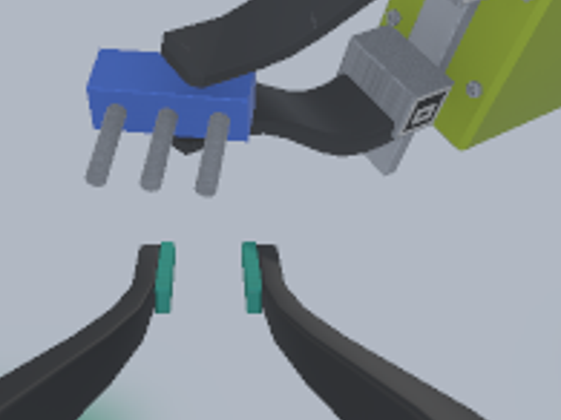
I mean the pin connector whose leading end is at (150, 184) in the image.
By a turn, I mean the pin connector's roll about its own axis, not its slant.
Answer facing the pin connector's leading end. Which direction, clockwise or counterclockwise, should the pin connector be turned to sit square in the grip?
clockwise

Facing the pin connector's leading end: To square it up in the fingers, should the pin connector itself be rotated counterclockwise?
no
